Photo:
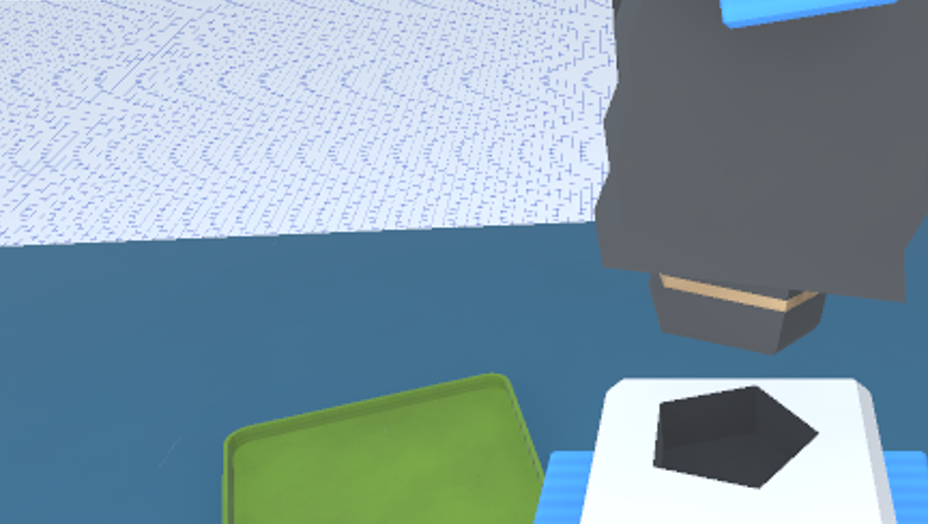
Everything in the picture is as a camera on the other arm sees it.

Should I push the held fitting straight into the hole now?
No. Swing the held fitting's tail end 10.0° left and 11.4° toward the camera, pivoting on its tip. Turn it 9.1° clockwise, as seen from its tail end. Then push it straight in.
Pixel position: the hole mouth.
(729, 433)
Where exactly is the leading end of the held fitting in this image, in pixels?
(728, 320)
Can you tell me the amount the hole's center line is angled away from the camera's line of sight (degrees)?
52.8
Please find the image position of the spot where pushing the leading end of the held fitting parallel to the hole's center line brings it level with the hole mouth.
(729, 433)
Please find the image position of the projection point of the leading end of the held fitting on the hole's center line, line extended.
(728, 320)
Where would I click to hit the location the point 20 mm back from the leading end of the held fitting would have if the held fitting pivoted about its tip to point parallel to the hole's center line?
(727, 144)
